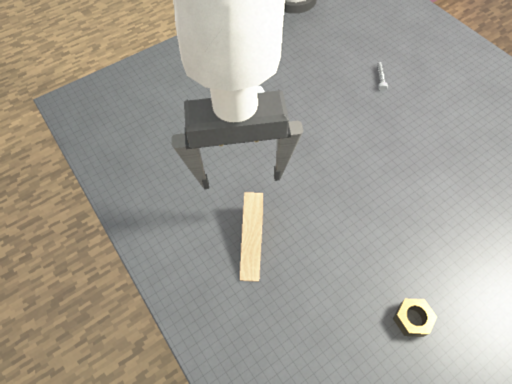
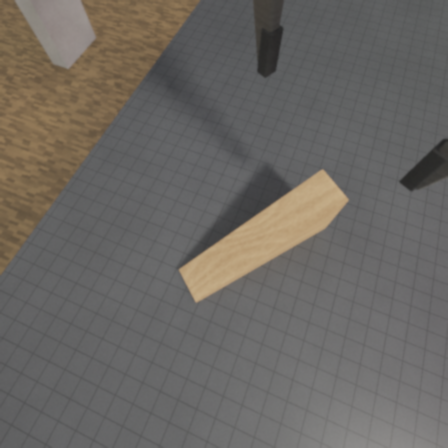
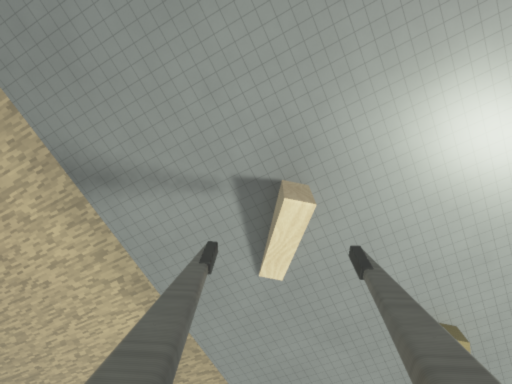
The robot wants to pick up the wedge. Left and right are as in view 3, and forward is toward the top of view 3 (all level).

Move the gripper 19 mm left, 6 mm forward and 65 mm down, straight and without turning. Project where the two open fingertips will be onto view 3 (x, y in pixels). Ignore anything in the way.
[209, 196] and [303, 198]

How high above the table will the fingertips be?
24 mm

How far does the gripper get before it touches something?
About 51 mm

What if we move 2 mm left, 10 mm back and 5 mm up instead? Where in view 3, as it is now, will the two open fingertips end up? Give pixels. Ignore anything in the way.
[214, 266] and [346, 270]

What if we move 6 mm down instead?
[220, 241] and [346, 245]
